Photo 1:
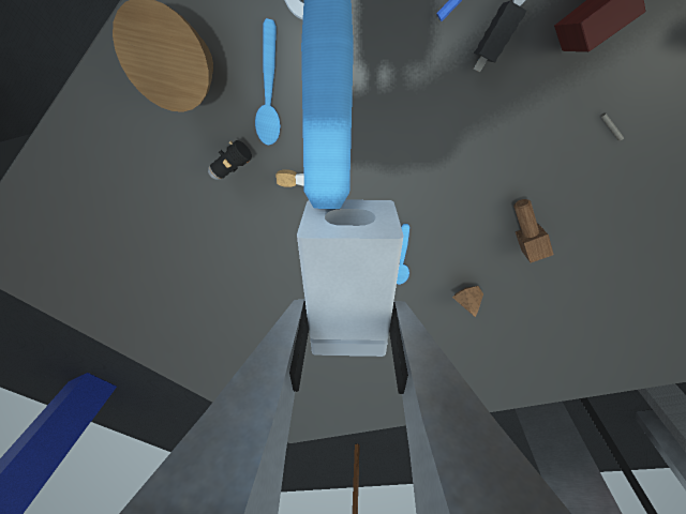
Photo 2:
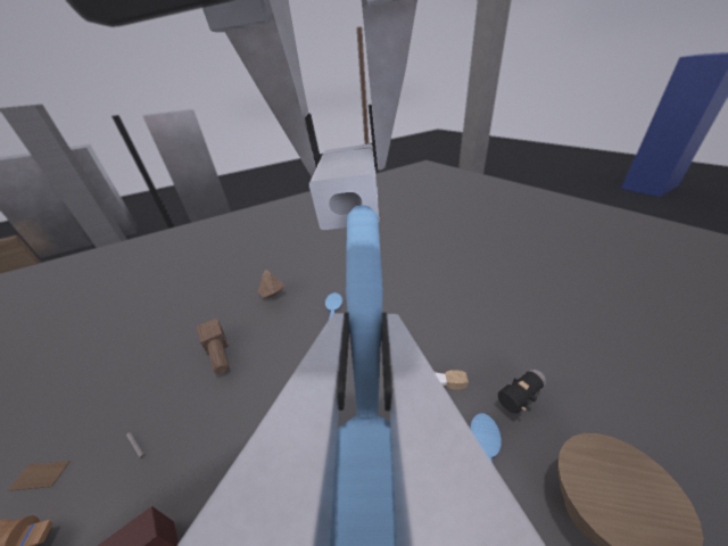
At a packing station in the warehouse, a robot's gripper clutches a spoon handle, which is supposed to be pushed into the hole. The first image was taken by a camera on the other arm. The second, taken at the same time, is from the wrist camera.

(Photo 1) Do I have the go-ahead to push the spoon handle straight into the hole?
Not yet. Swing the spoon handle's tail end 21 deg to the near side, pivoting on its leading end. Turn it 8 deg counterclockwise, as seen from its tail end. Move the spoon handle 5.8 mm right and 3.1 mm to the near side. Then push it straight in.
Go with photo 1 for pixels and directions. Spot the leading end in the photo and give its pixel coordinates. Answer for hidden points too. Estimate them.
(326, 208)
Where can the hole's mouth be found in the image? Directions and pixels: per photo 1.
(350, 216)
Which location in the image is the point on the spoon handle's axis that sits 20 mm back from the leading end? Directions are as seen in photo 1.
(327, 122)
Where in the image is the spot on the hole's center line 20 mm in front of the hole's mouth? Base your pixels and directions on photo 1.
(351, 129)
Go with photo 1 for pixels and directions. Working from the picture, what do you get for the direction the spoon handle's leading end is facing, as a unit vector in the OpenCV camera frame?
[-0.02, 0.96, 0.27]
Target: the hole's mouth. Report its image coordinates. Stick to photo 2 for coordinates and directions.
(345, 203)
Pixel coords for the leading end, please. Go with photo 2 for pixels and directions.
(362, 209)
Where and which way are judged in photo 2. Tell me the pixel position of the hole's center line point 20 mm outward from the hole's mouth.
(341, 229)
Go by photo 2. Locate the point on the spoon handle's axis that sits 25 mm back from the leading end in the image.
(363, 264)
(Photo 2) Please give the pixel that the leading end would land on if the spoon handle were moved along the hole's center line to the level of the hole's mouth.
(362, 208)
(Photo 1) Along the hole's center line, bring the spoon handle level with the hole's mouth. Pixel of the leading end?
(327, 211)
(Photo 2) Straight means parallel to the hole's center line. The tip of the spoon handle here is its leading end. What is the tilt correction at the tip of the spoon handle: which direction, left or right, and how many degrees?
Right, 4°
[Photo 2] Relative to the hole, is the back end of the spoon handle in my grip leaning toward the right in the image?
Yes
